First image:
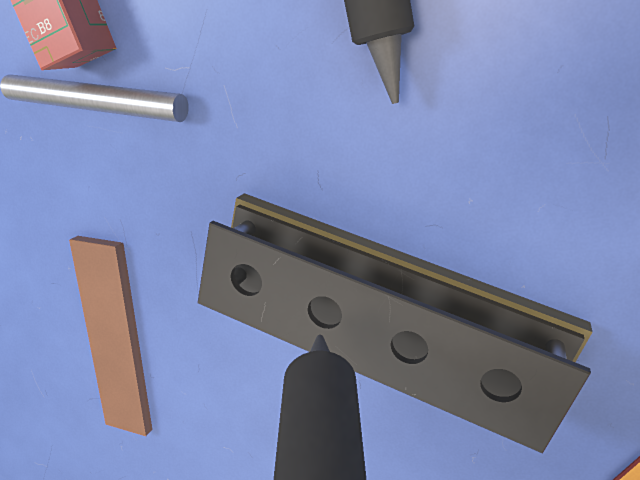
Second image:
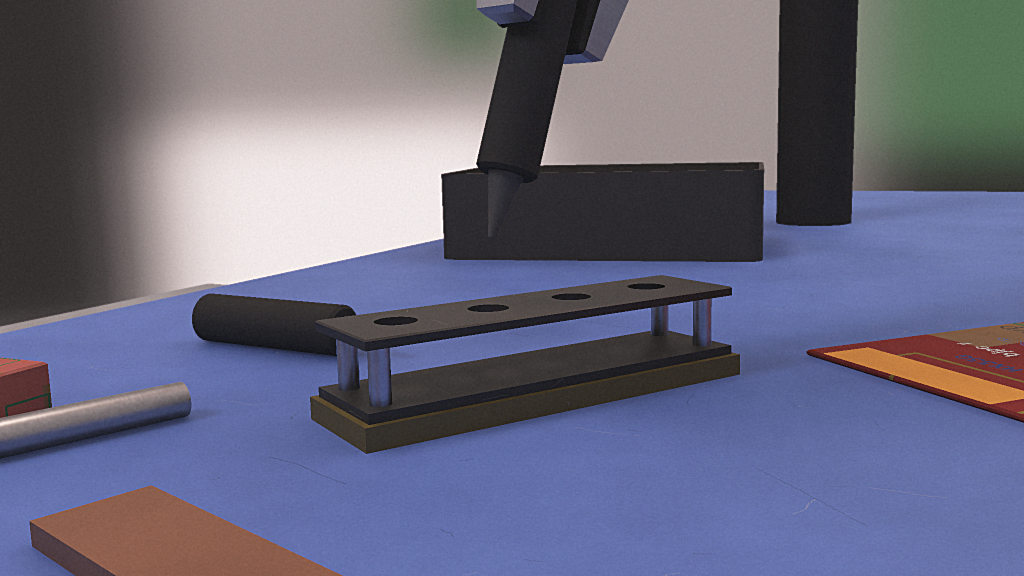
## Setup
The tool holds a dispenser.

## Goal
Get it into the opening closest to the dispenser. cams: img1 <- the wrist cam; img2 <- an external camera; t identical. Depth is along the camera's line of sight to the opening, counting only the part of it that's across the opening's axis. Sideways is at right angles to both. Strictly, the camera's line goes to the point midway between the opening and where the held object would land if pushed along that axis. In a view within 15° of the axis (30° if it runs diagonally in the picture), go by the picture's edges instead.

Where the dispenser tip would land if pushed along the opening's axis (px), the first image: (340, 306)
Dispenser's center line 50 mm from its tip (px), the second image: (535, 44)
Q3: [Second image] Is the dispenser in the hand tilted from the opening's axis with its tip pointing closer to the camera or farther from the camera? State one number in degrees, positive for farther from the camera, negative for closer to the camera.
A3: -14
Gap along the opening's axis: 17 mm
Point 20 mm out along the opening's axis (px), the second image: (485, 226)
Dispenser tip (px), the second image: (491, 237)
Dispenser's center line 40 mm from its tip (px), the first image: (319, 463)
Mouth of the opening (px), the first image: (324, 312)
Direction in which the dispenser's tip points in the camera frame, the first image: [0.00, -0.38, 0.93]
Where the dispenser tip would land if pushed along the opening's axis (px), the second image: (493, 304)
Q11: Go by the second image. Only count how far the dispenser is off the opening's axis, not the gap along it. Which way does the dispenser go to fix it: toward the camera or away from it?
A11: Toward the camera, 5 mm.
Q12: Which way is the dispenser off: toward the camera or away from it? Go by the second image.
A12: Away from the camera, 5 mm.
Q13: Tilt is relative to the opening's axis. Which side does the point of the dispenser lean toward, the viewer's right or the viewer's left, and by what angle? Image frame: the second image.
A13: The viewer's left, 14°
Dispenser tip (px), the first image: (319, 337)
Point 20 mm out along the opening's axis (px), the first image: (297, 351)
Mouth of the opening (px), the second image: (488, 308)
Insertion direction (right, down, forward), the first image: [0.35, -0.35, 0.87]
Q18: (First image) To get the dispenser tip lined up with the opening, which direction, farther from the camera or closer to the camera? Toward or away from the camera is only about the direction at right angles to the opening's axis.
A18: Farther
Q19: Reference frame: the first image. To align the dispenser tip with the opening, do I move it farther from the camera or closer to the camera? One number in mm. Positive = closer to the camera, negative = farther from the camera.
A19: -5
